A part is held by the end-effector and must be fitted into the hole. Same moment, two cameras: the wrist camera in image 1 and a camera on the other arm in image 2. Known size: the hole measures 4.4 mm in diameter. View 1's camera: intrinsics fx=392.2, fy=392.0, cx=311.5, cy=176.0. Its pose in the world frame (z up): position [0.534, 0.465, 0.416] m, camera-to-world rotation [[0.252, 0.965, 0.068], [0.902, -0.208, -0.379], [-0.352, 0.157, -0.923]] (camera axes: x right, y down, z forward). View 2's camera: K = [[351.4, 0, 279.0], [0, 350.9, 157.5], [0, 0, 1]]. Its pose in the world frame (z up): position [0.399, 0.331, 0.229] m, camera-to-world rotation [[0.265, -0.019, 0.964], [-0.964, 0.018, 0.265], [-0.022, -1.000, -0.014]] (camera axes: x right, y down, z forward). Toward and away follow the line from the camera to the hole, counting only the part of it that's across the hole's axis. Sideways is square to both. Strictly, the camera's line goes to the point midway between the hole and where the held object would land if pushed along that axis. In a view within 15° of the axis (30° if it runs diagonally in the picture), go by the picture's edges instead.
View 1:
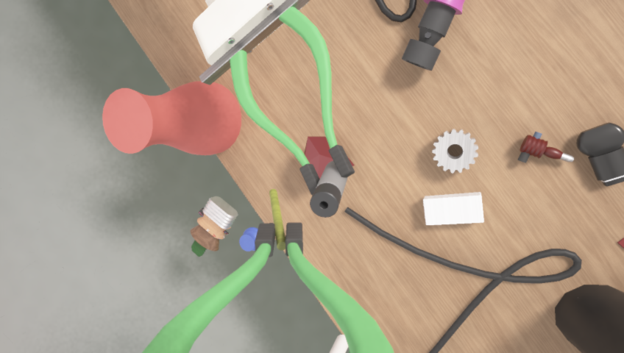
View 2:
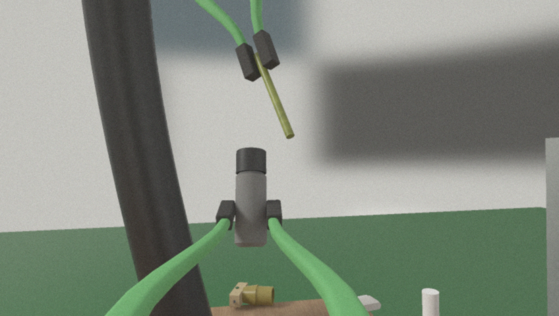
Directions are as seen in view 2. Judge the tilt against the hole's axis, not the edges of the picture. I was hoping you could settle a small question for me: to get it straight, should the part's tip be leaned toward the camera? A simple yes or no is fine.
No
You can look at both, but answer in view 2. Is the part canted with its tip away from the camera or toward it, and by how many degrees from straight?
Tip toward the camera, 12.3°
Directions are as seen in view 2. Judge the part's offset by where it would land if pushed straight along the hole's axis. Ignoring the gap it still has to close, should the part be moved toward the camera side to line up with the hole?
No
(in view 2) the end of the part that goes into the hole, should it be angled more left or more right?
left
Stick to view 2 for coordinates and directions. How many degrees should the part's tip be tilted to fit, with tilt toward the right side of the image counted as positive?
-17.3°
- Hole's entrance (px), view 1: (323, 205)
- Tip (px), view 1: (273, 192)
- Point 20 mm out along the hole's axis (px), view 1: (316, 225)
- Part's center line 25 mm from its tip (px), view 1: (276, 215)
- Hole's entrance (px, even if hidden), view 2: (251, 151)
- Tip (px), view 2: (290, 136)
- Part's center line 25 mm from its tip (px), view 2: (273, 93)
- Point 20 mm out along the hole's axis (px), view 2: (251, 114)
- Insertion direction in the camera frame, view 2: [0.02, 0.96, -0.27]
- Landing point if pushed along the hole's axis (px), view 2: (290, 138)
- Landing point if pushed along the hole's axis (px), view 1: (273, 191)
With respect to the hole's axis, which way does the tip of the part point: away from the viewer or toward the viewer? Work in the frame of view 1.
Away
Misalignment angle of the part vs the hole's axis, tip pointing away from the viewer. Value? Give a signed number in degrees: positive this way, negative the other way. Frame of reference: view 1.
+10.2
